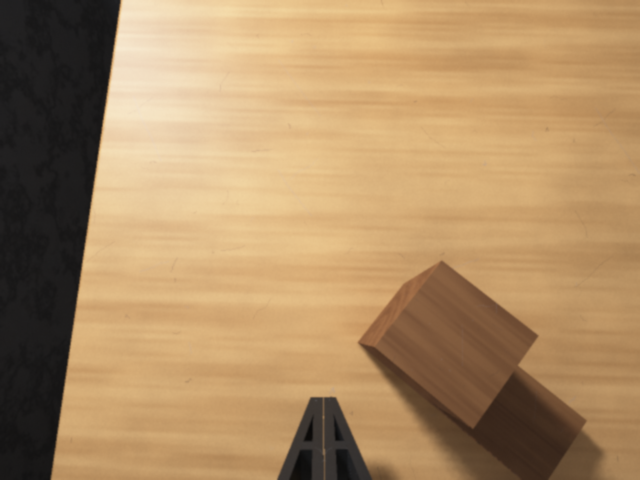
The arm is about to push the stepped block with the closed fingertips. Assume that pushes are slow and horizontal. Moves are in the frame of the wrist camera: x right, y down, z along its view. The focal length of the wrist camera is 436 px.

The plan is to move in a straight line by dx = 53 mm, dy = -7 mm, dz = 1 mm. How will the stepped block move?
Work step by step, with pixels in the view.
The push goes from (323, 409) to (465, 390).
In the view, it goes mostly right.
The center of mass is at (449, 358).
The push's line passes below the center of mass.
Pushing right, below the center of mass, turns it counterclockwise.
Answer: It slides, and turns counterclockwise by about 25° (seen from above).

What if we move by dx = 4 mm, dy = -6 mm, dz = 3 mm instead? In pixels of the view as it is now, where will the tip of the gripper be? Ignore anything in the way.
(334, 390)

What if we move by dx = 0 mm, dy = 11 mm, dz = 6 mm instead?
(323, 432)

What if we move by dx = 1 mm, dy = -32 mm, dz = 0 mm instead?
(325, 322)

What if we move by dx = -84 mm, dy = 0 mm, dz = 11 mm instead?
(109, 398)
